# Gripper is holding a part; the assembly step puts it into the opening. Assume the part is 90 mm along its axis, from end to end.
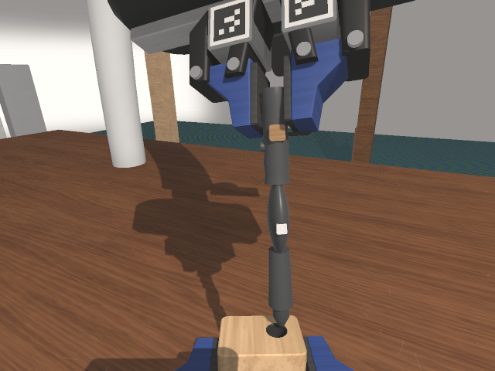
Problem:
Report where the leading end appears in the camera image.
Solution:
(281,323)
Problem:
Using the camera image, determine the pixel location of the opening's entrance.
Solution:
(276,330)
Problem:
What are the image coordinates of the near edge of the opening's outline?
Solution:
(276,337)
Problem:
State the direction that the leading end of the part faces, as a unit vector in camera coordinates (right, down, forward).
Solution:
[0.05, 0.99, 0.16]
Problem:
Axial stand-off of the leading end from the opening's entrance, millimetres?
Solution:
1.4 mm
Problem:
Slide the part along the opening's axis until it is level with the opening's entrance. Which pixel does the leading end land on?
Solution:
(281,326)
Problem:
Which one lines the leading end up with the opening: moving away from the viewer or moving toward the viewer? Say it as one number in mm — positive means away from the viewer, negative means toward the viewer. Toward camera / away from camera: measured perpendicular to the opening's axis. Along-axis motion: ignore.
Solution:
-2.1
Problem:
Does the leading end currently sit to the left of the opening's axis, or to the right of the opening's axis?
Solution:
Right
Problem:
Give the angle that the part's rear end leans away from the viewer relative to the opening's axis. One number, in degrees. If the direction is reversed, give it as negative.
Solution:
+1
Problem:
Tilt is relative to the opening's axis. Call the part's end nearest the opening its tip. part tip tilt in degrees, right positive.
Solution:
3
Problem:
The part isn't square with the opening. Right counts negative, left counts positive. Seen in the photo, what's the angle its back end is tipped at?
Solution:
3°
